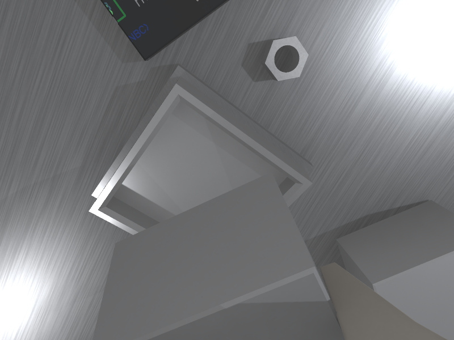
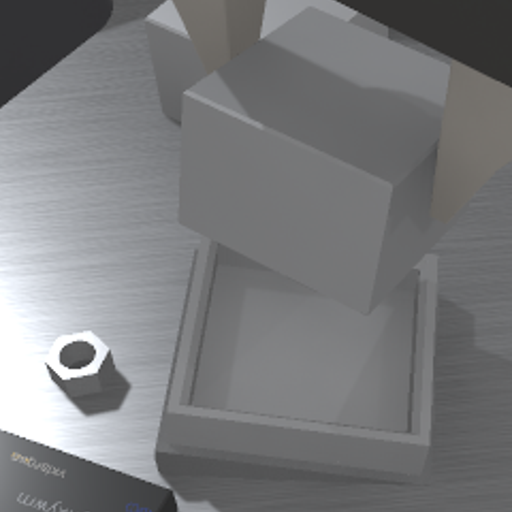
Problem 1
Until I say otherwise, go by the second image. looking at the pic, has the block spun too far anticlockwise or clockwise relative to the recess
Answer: clockwise
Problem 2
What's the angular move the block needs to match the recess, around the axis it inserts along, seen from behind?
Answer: 27 degrees counterclockwise
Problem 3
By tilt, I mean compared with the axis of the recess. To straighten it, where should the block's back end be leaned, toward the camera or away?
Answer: It should be leaned toward the camera.
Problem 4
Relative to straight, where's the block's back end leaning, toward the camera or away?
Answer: It's leaning away from the camera.
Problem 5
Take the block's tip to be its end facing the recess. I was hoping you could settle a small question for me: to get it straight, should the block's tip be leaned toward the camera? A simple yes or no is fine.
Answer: No
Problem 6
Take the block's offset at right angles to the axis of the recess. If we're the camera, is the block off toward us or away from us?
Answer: away from us
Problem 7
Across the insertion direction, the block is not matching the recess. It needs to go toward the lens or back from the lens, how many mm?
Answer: Toward the lens, 14.8 mm.
